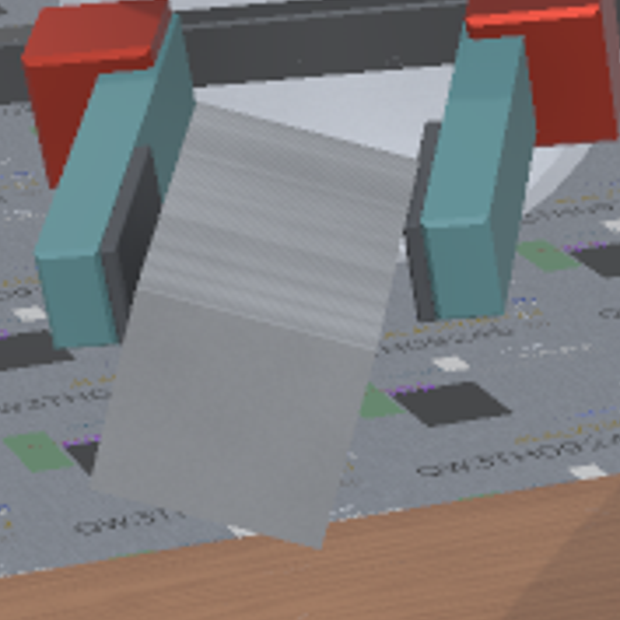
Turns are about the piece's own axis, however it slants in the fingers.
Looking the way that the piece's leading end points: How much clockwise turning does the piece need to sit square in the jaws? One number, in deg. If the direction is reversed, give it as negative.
22.0

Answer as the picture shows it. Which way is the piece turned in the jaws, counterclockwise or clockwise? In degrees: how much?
Clockwise, 22.0 deg
